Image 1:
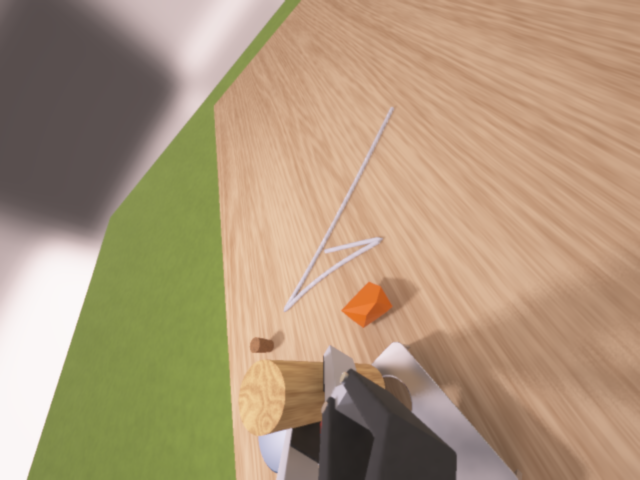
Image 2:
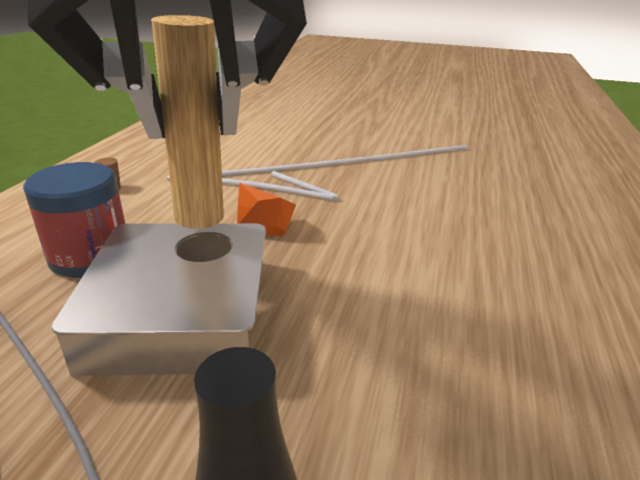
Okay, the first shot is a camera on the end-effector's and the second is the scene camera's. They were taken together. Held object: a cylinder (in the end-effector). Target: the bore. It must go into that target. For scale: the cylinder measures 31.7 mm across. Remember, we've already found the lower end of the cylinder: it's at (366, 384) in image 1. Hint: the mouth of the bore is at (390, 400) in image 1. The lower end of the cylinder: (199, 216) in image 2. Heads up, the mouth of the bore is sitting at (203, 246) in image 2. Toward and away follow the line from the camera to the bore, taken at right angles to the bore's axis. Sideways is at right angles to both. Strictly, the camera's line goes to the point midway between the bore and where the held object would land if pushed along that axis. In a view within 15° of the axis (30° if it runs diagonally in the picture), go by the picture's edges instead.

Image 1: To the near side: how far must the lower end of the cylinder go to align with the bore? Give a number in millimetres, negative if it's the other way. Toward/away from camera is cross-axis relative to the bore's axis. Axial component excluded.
12
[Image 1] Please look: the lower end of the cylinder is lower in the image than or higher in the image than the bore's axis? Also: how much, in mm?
13 mm higher
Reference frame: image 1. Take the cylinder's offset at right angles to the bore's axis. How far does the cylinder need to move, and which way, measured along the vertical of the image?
13 mm toward the bottom
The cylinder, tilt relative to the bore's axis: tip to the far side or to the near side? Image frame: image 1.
Far side
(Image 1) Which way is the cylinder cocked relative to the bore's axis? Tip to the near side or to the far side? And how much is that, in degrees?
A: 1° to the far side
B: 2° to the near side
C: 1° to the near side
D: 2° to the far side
D
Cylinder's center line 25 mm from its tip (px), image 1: (352, 386)
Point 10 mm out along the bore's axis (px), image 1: (385, 401)
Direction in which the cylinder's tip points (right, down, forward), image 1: [0.56, 0.38, 0.73]
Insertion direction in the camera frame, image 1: [0.59, 0.37, 0.72]
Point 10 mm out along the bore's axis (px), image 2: (202, 232)
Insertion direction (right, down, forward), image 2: [-0.03, 0.86, 0.52]
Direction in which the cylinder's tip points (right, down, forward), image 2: [-0.06, 0.85, 0.53]
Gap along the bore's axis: 12 mm
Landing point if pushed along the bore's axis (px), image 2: (201, 232)
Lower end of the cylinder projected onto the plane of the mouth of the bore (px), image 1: (373, 384)
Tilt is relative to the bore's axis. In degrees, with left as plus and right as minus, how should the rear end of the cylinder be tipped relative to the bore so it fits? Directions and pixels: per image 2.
+2°
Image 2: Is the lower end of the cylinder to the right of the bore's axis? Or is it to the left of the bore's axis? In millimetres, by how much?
1 mm left
